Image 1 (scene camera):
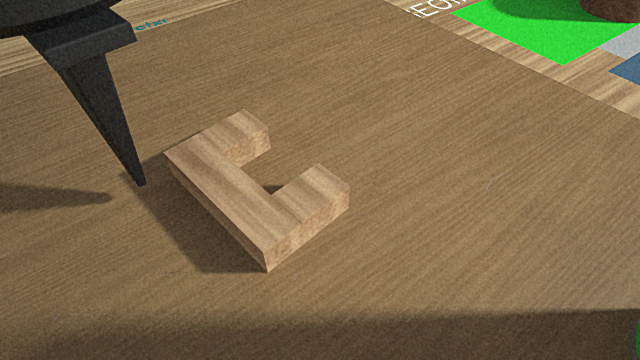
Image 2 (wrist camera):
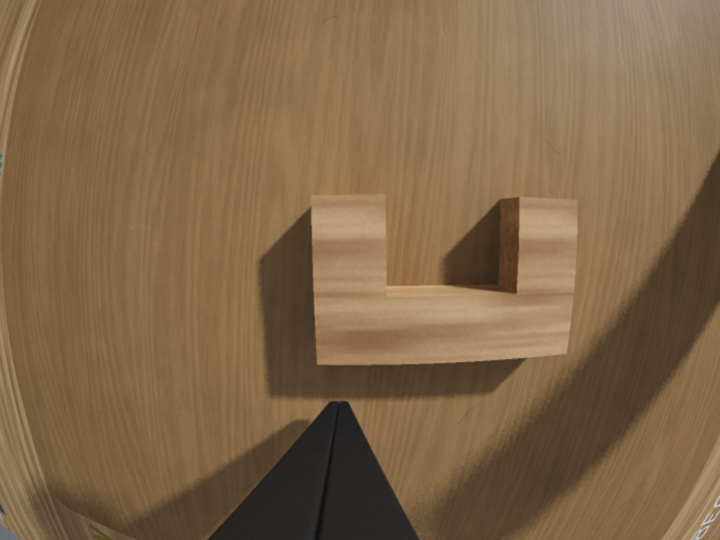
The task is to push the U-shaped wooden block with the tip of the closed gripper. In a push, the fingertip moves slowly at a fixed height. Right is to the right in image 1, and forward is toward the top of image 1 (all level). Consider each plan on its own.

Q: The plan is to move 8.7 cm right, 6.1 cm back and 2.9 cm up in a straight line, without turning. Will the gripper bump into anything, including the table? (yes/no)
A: no

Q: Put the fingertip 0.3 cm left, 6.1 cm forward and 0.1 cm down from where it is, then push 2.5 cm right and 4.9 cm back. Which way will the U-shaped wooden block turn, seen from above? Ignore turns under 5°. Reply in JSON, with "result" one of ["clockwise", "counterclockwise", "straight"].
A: {"result": "counterclockwise"}

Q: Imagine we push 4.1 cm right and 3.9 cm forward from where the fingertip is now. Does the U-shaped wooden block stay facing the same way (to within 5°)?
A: No.

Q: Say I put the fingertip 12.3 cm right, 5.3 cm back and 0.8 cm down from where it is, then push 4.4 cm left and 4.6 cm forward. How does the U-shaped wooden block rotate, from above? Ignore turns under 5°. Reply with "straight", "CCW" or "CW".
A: CCW

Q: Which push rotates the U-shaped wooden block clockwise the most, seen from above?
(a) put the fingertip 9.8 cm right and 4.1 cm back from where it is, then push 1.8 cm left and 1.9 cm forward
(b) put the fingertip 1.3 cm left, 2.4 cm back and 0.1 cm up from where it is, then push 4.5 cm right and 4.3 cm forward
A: (b)

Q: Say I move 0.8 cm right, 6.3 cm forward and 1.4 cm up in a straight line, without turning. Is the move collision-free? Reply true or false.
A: true
